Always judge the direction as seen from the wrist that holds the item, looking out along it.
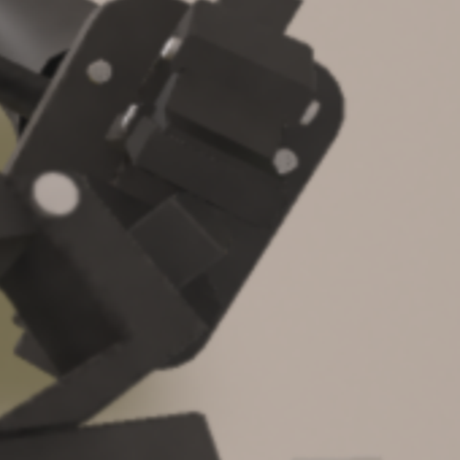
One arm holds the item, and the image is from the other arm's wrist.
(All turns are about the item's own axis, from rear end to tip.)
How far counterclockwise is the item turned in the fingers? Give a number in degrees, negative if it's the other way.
20
